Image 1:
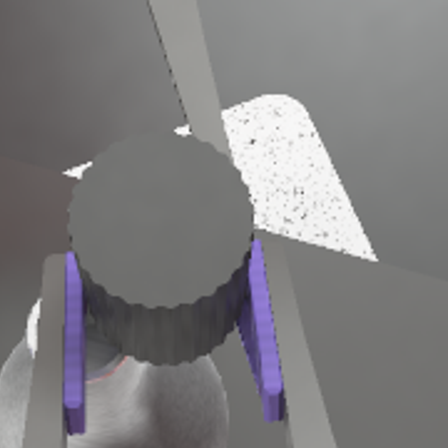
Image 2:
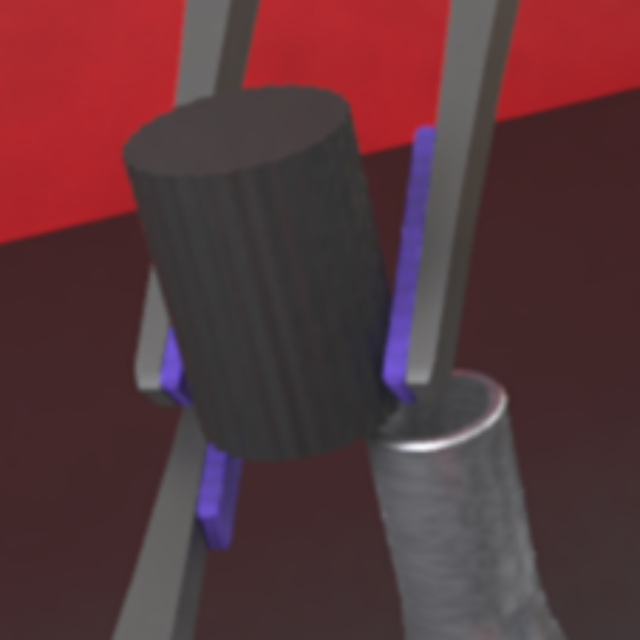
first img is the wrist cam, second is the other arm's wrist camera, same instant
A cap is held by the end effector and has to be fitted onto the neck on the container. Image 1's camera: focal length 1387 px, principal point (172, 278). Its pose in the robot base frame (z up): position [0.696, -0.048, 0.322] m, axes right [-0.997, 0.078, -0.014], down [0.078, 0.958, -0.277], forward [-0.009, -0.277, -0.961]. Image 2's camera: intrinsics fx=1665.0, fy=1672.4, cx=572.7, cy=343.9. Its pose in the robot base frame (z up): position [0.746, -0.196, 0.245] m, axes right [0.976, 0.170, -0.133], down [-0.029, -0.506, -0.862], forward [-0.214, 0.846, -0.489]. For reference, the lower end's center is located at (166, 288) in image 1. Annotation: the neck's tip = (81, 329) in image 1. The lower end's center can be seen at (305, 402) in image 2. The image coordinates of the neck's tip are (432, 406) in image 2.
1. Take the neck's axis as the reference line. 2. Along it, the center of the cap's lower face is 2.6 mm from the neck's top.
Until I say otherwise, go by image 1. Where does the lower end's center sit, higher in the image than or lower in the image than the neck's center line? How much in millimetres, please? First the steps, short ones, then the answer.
Lower end at (166, 288), neck at (81, 329)
Gap along the axis ≈ 2.6 mm
Pushed straight on, it lands at (166, 295)
Its miss has a component of 33.9 px up in the image
Scale that way ≈ 8.88 px/mm
Offset = 33.9 / 8.88 = 3.8 mm
Final answer: higher, 3.8 mm
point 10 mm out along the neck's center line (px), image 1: (73, 305)
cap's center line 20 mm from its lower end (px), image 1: (162, 231)
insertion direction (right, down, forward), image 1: [0.01, 0.28, 0.96]
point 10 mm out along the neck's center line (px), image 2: (410, 299)
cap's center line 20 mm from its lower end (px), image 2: (248, 176)
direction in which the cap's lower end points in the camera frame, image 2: [0.13, 0.86, 0.49]
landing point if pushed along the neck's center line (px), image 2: (311, 429)
